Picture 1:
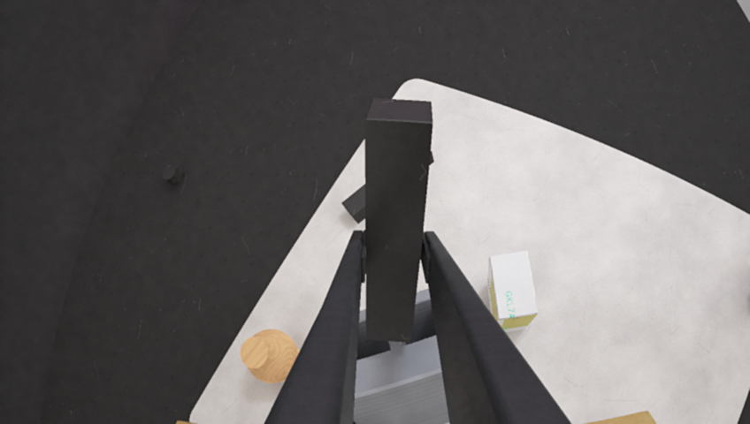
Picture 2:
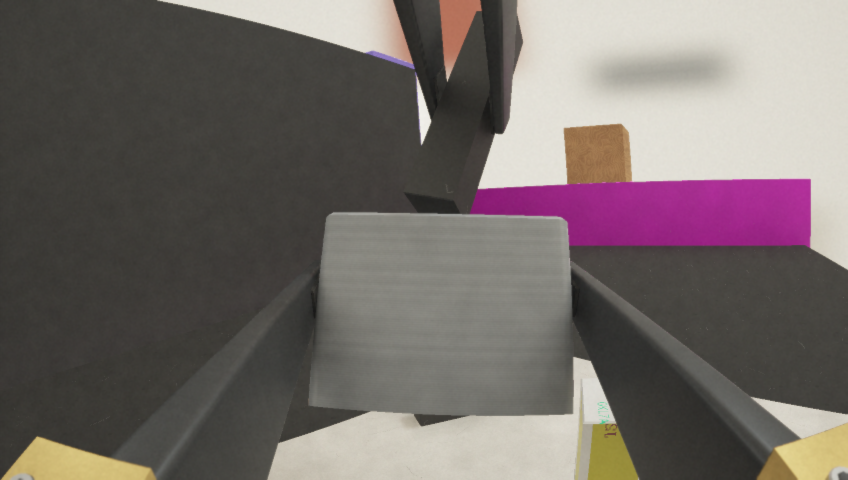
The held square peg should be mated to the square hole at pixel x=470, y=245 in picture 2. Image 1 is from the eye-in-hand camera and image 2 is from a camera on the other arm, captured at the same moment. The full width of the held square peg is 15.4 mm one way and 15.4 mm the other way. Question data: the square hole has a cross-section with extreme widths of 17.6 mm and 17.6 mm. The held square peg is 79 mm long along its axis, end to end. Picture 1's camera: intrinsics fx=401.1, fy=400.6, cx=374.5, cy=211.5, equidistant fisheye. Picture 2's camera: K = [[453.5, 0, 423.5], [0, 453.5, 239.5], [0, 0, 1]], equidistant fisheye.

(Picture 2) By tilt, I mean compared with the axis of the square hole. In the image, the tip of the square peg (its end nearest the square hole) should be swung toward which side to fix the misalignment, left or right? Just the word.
right
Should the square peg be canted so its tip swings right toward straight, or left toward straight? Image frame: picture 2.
Right
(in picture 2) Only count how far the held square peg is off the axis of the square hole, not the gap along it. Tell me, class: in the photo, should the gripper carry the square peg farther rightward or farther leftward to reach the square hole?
It should carry it farther rightward.
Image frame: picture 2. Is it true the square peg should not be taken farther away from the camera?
No
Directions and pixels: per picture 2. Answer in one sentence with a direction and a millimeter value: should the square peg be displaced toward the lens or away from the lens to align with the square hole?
It should be displaced 4.8 mm away from the lens.
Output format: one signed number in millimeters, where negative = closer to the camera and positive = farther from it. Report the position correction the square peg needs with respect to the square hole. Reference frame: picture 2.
4.8
